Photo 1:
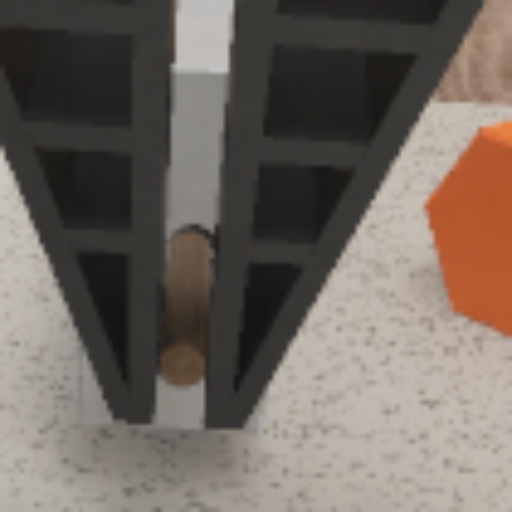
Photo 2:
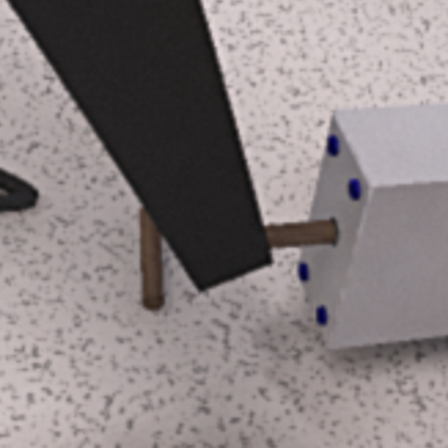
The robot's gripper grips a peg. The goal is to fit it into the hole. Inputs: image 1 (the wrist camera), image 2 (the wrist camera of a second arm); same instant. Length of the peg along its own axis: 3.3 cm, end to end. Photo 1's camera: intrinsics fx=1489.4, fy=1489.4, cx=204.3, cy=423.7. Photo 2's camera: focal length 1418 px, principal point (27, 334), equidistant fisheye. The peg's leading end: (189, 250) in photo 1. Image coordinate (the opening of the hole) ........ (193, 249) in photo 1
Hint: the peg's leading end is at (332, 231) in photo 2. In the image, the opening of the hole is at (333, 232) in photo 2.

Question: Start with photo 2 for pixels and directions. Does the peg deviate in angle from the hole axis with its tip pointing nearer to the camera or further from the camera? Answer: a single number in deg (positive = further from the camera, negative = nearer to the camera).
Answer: 0.1
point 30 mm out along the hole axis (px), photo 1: (187, 353)
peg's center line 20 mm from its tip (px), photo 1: (185, 316)
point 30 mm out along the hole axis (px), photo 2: (202, 244)
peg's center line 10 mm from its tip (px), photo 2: (289, 235)
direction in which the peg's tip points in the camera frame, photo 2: [0.98, -0.10, 0.14]
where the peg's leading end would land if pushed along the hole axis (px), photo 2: (332, 231)
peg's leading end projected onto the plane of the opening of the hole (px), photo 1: (189, 250)

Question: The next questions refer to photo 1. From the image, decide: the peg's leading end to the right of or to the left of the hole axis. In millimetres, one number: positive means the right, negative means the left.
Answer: 0

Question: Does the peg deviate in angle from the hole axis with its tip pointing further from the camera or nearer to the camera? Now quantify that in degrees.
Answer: 0.1° further
